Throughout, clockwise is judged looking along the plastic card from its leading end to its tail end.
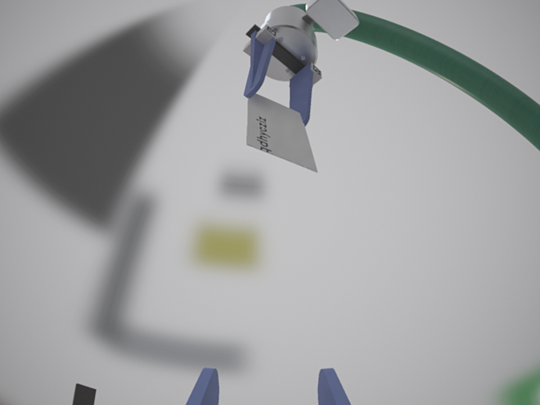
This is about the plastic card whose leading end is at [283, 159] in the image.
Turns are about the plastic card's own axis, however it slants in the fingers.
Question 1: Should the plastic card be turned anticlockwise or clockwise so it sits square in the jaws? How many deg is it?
14° clockwise
